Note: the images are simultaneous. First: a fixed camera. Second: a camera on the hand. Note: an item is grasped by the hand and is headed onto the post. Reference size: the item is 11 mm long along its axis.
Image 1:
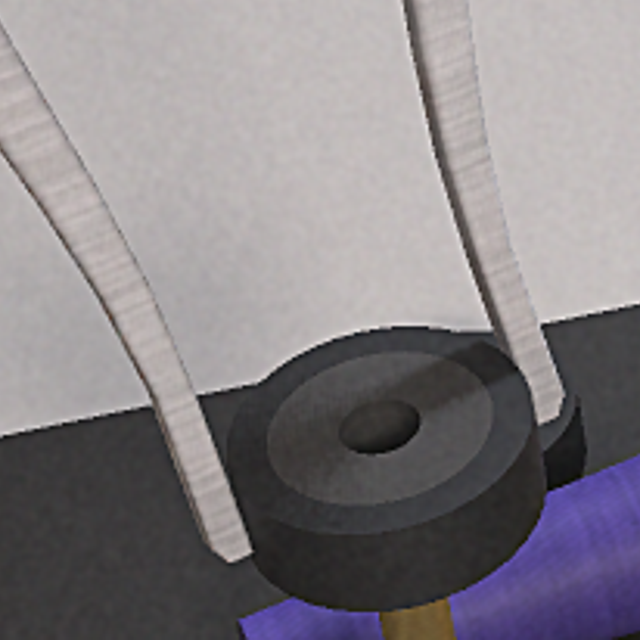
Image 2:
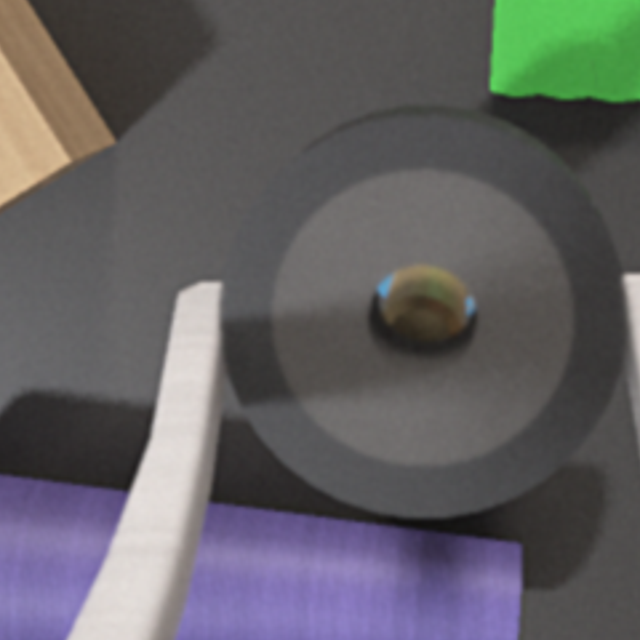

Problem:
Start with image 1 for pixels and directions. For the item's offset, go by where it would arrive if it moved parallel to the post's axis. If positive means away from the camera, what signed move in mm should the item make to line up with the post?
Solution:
+4.2 mm
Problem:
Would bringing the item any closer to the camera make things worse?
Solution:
Yes
